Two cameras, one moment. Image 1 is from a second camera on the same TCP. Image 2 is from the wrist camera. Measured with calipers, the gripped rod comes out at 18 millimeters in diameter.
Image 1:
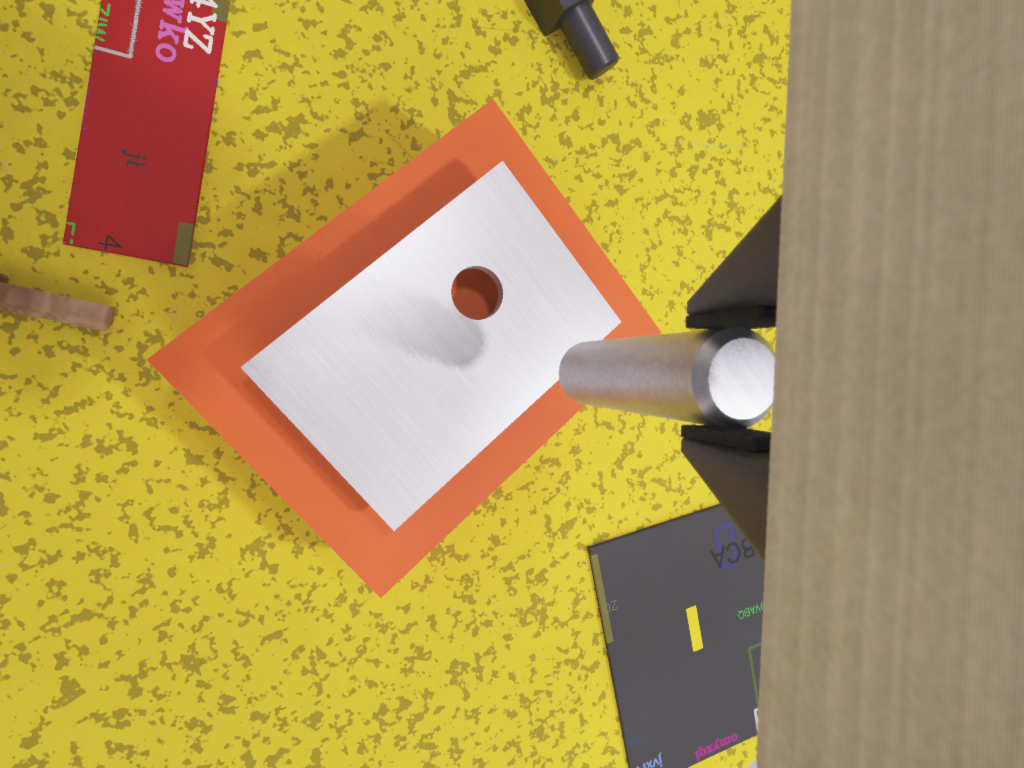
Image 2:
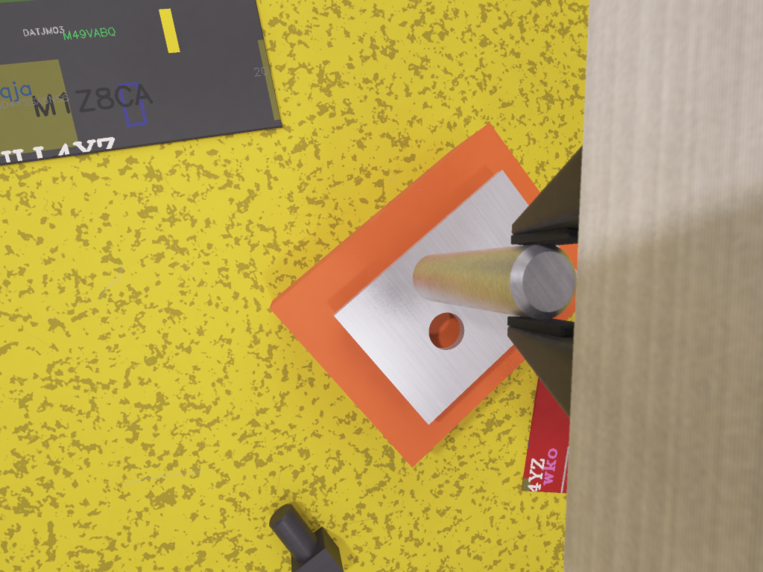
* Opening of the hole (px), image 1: (477, 292)
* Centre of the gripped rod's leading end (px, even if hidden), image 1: (585, 372)
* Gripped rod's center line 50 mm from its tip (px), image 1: (677, 376)
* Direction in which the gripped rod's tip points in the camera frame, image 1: [-0.26, -0.03, 0.96]
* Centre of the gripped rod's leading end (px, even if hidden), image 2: (433, 277)
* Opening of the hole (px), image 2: (446, 331)
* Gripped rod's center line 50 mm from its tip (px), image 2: (500, 280)
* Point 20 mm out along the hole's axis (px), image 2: (462, 337)
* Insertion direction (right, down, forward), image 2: [-0.21, -0.03, 0.98]
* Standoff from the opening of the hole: 41.3 mm
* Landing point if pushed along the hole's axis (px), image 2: (404, 276)
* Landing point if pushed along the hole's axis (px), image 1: (535, 371)
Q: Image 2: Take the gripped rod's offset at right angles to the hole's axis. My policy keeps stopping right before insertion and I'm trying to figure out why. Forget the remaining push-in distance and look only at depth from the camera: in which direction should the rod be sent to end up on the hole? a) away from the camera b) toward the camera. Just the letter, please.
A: a
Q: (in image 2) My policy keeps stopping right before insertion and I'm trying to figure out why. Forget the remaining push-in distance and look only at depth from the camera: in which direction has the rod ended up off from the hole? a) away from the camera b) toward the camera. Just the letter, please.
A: b
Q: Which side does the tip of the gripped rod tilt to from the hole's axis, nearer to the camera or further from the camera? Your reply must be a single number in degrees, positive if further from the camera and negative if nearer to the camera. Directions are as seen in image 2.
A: -3
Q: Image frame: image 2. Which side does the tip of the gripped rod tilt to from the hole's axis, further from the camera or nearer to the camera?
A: Nearer
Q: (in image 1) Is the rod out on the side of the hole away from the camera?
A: Yes
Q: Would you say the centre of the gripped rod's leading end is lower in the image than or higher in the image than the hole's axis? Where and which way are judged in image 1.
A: Lower
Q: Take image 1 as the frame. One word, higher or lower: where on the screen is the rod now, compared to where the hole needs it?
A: lower
